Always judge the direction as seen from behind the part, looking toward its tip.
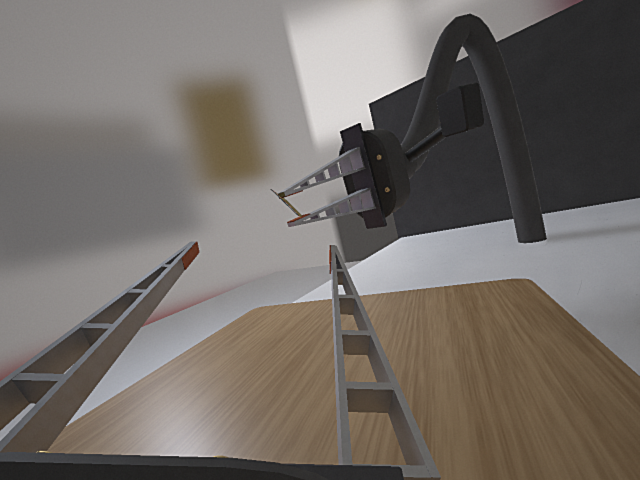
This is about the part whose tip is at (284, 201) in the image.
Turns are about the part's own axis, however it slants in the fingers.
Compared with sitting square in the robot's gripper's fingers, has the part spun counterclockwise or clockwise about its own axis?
Clockwise

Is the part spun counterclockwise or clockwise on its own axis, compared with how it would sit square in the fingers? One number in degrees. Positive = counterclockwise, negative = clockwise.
-29
